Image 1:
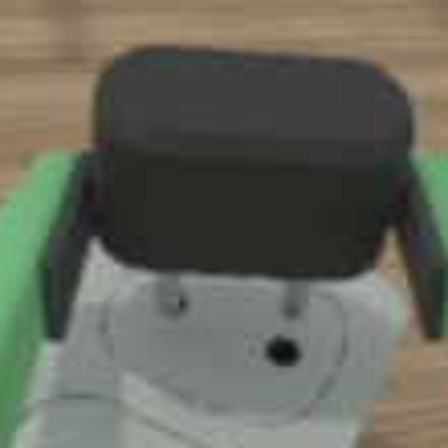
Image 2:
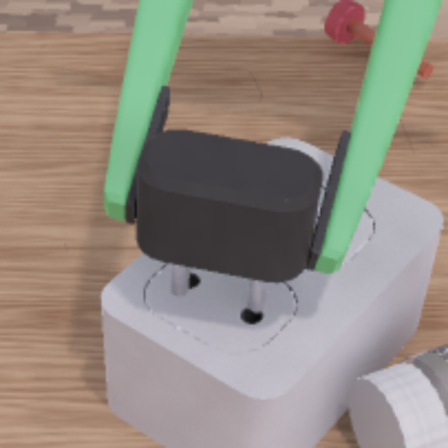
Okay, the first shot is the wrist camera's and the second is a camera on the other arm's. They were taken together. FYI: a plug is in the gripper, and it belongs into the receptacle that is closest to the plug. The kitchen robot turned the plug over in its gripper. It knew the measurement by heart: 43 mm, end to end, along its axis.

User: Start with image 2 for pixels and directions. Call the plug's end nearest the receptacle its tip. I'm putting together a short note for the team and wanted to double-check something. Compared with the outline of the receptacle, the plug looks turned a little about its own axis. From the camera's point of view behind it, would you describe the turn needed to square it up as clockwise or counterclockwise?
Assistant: Clockwise
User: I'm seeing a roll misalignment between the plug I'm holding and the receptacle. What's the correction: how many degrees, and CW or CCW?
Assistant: 25° CW
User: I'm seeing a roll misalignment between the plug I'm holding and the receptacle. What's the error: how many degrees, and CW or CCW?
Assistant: 25° CCW
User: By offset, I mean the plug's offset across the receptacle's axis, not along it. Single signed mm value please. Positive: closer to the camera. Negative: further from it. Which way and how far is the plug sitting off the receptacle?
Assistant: 2.1
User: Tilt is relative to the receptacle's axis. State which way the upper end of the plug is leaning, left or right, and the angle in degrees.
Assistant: Right, 2 degrees
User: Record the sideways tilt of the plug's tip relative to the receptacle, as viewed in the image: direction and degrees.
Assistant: Left, 2°
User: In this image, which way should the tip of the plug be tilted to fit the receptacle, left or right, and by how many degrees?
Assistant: Right, 2 degrees
